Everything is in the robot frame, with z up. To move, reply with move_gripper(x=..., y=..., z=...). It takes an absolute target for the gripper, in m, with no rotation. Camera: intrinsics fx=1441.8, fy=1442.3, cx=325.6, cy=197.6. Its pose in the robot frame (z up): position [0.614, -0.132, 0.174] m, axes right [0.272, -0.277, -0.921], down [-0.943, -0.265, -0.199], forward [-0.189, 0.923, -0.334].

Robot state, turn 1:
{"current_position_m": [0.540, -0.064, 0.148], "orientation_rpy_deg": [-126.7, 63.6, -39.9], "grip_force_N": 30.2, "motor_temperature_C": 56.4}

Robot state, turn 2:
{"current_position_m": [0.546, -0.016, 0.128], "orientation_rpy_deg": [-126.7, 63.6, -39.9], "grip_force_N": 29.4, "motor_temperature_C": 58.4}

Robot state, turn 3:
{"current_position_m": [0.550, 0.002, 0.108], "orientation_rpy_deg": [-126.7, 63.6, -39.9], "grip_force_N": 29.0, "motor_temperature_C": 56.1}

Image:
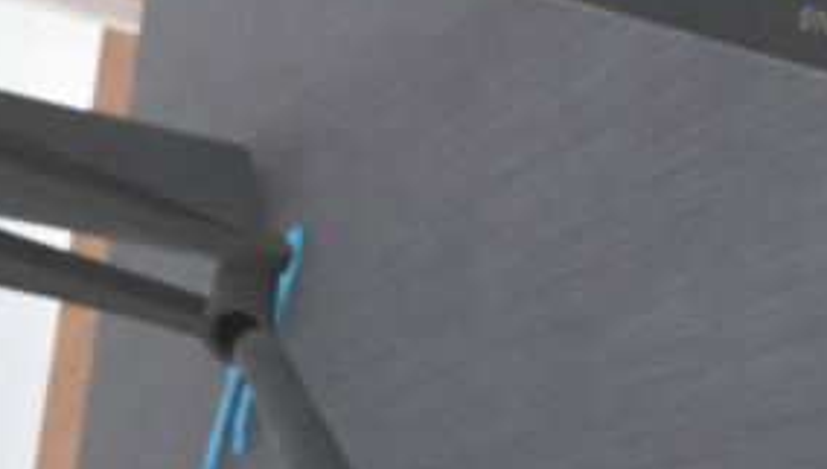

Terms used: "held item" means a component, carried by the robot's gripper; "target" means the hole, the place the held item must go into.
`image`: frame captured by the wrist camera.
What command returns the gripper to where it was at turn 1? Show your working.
Now at [0.550, 0.002, 0.108]
Move by [-0.010, -0.066, 0.040]
x: 0.550 - 0.010 = 0.540
y: 0.002 - 0.066 = -0.064
z: 0.108 + 0.040 = 0.148
=> move_gripper(x=0.540, y=-0.064, z=0.148)
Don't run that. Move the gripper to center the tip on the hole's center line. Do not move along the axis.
move_gripper(x=0.546, y=0.003, z=0.111)
